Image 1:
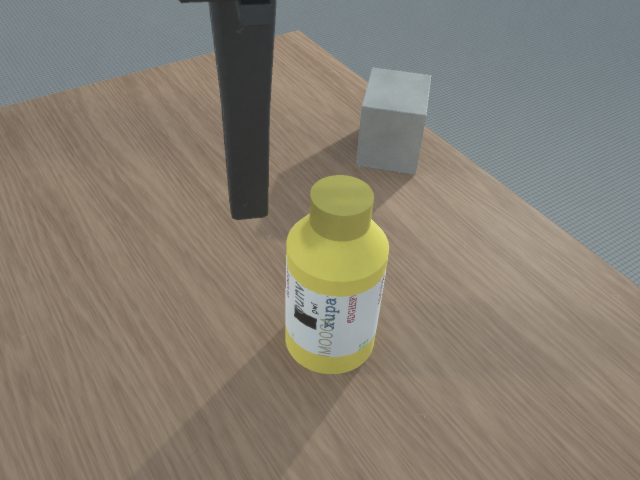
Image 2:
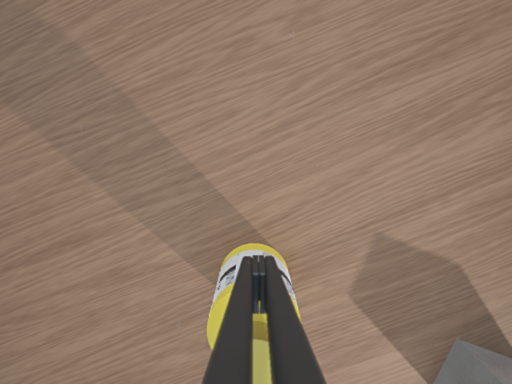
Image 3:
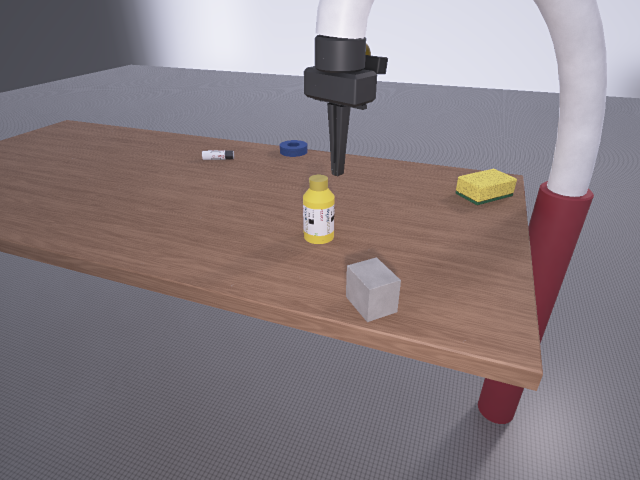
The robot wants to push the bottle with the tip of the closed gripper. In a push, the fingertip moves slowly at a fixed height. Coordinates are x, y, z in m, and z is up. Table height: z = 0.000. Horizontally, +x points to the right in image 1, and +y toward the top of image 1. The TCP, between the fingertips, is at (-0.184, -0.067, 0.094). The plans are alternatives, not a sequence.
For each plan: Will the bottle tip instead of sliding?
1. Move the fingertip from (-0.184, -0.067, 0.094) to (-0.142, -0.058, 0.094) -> Yes
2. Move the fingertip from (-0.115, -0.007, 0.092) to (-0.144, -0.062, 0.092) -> Yes
